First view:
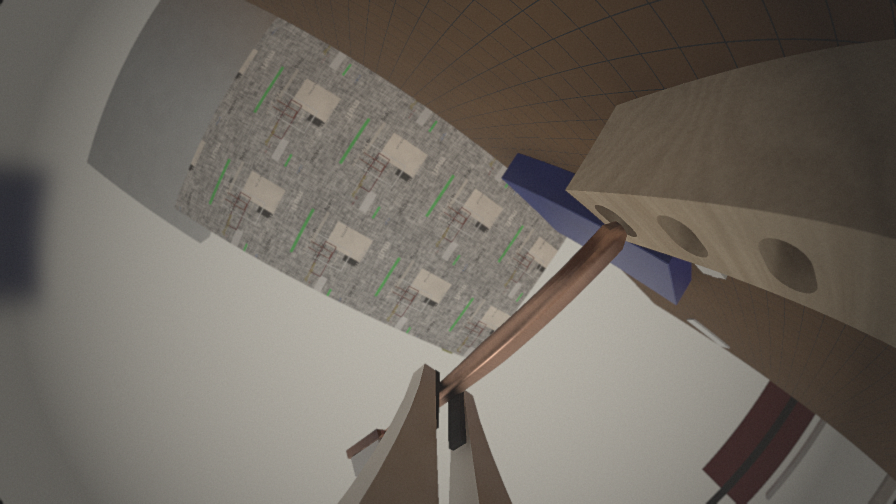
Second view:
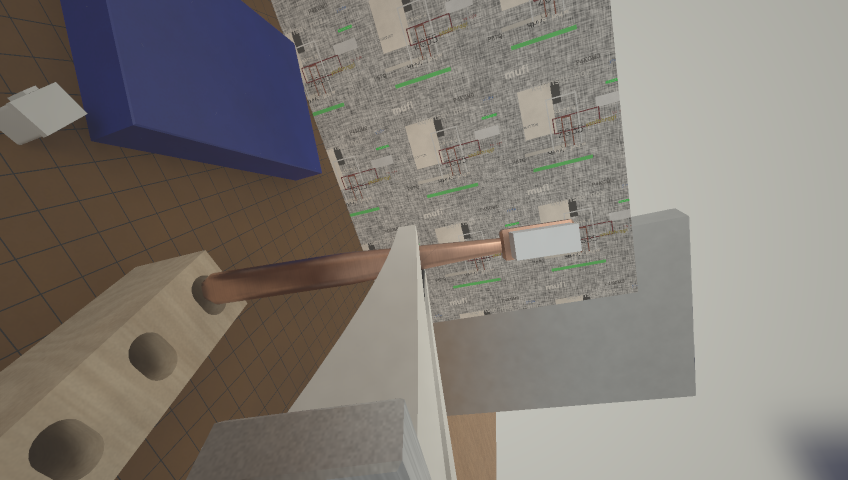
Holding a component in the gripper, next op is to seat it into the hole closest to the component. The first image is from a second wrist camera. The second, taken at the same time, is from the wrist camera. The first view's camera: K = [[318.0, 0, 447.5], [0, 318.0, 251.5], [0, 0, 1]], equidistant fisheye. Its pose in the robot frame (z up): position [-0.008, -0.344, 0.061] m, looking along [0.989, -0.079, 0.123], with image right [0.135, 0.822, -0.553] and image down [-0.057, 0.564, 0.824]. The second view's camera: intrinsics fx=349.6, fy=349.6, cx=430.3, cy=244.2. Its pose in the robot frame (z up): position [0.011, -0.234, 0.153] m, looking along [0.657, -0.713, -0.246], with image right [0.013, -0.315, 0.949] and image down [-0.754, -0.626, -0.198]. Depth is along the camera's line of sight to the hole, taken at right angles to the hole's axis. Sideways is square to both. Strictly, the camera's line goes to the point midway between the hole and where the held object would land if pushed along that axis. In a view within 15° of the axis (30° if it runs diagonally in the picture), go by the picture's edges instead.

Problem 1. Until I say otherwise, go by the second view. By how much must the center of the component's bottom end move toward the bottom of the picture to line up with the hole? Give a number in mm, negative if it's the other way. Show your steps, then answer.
Leading end at (206, 290), hole at (209, 295)
Gap along the axis ≈ 0.7 mm
Pushed straight in, it lands at (204, 290)
Its miss has a component of 5.8 px toward the top of the picture
Scale that way ≈ 2.63 px/mm
Offset = 5.8 / 2.63 = 2.2 mm
Answer: 2.2
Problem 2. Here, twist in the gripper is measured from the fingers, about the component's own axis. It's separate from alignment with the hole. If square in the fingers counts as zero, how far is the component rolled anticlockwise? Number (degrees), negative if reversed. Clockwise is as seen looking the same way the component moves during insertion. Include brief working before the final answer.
Across its leading end, its midline runs from (204, 280) to (208, 299)
Square in the fingers, that would run from (201, 282) to (210, 297)
So it's rolled about 28° clockwise
Answer: -28
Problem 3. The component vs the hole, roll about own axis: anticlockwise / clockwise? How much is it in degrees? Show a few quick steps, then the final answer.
Across its leading end, its midline runs from (204, 280) to (208, 299)
Matched to the hole, that would run from (201, 282) to (210, 297)
So it's rolled about 28° clockwise
Answer: clockwise, 28 degrees
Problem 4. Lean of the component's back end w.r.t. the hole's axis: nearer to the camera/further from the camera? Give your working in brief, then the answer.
If it were straight, the component would be seen about 43° from end-on
It's seen about 53° from end-on
Its back end leans 53 - 43 = 10° further from the camera, so its leading end points nearer to the camera
Answer: further
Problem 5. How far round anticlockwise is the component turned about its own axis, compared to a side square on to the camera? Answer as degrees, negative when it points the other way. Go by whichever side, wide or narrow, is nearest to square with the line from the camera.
7
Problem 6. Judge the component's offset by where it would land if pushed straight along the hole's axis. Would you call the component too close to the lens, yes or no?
Yes
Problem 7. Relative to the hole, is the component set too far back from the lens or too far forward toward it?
Too far forward toward the lens, 1.8 mm.
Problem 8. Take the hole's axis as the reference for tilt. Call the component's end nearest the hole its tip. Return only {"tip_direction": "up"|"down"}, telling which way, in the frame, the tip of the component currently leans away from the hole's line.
{"tip_direction": "up"}
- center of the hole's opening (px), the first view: (616, 221)
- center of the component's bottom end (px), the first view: (621, 228)
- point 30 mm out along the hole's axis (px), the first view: (561, 304)
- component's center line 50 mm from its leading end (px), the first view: (505, 341)
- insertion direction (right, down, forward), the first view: [0.55, -0.82, -0.12]
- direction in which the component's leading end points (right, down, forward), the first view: [0.67, -0.71, -0.22]
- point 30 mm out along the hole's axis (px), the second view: (275, 281)
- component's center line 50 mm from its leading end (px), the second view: (334, 270)
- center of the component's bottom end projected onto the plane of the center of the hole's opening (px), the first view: (622, 226)
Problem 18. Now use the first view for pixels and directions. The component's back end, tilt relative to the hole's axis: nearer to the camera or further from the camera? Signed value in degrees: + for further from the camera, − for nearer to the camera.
2
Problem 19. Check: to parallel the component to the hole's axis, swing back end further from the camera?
no
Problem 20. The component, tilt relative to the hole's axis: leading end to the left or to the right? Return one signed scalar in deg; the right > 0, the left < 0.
11
